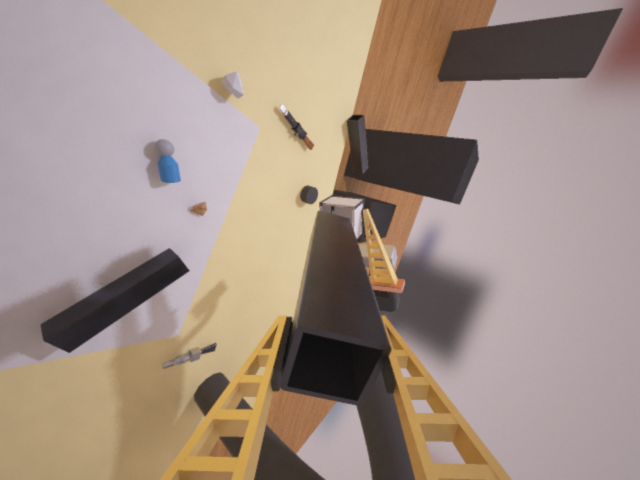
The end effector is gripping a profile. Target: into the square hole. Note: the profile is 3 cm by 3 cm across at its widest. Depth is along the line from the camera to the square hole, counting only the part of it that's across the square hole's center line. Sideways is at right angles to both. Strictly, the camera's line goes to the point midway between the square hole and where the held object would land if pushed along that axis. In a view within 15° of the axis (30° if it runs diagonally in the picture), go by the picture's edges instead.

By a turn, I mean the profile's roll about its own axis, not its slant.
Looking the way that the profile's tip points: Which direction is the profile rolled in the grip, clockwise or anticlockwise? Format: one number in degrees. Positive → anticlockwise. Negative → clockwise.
-16
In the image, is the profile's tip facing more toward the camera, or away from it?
Away
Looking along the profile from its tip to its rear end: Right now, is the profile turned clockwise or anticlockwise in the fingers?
Anticlockwise
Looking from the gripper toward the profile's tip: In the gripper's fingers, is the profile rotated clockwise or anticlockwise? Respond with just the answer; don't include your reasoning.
Clockwise
